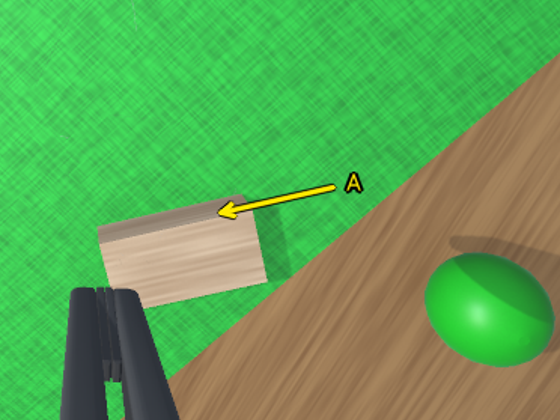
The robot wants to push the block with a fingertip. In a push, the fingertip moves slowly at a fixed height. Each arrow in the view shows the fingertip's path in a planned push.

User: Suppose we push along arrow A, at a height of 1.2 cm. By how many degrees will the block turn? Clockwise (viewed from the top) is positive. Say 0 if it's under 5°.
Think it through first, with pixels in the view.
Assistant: The push goes from [333, 187] to [221, 212].
In the view, it goes mostly left.
The center of mass is at [179, 253].
The push's line passes above the center of mass.
Pushing left, above the center of mass, turns it counterclockwise.
Answer: -13
